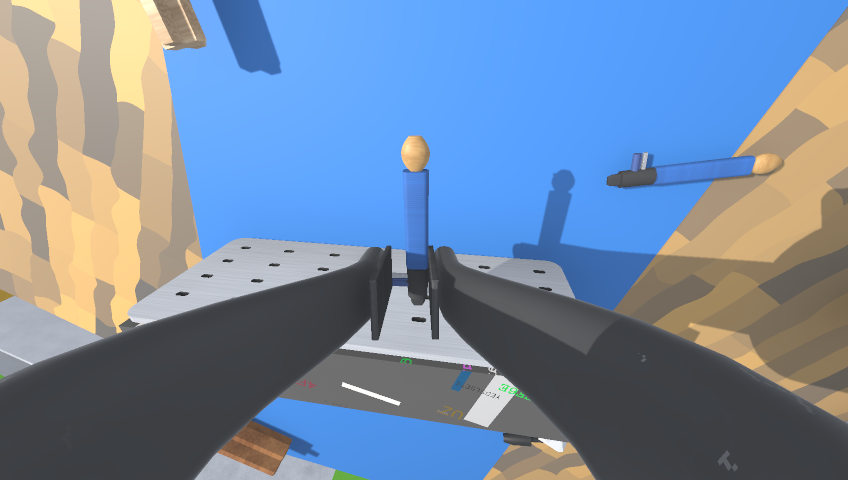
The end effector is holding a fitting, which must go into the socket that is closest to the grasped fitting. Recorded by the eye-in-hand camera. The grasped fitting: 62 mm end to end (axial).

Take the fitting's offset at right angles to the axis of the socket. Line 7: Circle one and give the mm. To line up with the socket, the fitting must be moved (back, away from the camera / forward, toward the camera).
Back, away from the camera, 1 mm
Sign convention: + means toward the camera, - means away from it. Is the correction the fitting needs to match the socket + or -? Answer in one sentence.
The correction is -.
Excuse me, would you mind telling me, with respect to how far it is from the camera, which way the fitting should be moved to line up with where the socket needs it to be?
Farther from the camera
